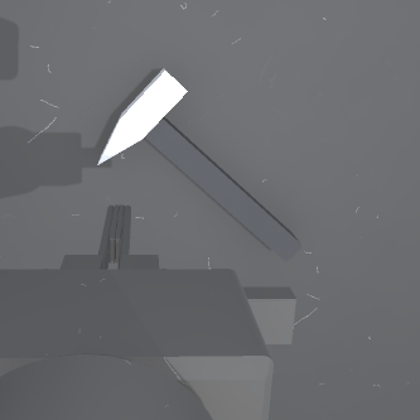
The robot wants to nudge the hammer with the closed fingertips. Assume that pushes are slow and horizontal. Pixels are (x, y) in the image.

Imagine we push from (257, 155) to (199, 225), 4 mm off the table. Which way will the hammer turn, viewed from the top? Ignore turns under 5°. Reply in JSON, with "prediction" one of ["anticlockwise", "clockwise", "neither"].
{"prediction": "clockwise"}
